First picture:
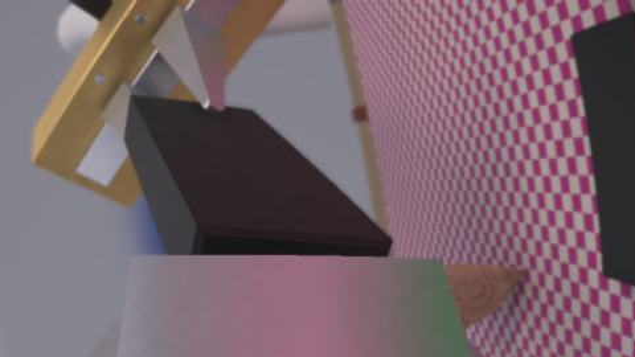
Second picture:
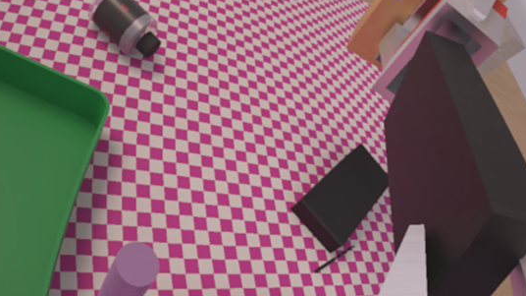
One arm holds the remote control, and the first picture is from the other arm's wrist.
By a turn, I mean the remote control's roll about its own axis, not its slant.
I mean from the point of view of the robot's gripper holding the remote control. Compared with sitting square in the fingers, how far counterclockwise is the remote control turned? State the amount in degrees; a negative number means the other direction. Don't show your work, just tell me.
-24

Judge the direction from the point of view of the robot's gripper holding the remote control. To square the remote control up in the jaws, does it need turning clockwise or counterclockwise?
Counterclockwise

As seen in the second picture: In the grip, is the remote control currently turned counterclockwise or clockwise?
Clockwise
